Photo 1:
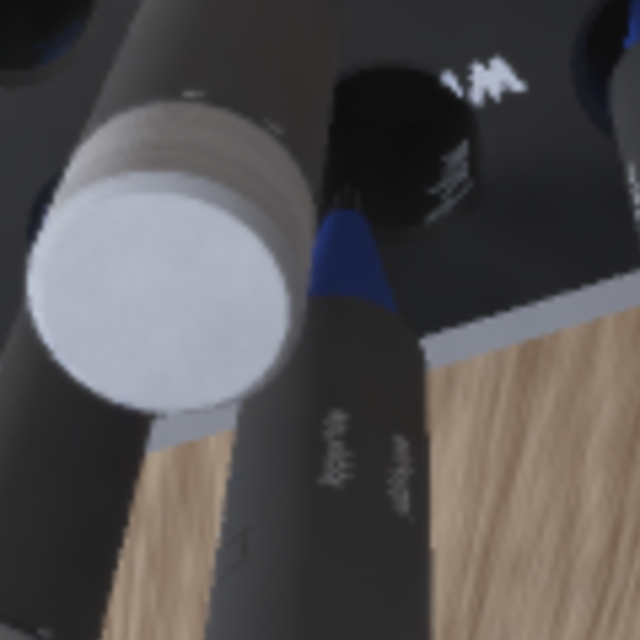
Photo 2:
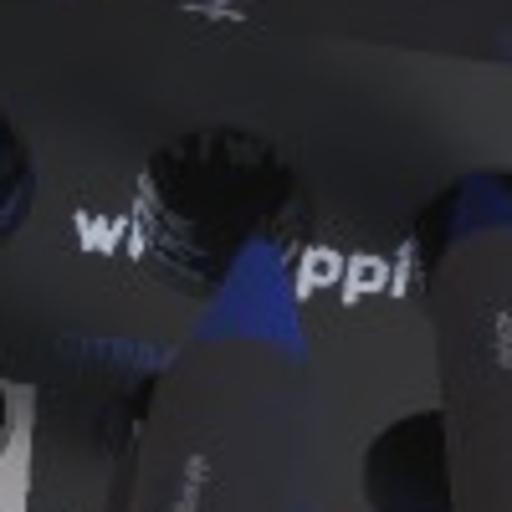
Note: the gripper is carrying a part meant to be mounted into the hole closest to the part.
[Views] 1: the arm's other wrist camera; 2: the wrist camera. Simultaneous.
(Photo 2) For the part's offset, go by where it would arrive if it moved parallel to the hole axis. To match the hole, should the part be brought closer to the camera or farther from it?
Farther
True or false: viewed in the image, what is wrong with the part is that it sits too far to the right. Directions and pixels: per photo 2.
True
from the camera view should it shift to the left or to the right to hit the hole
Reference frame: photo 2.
to the left
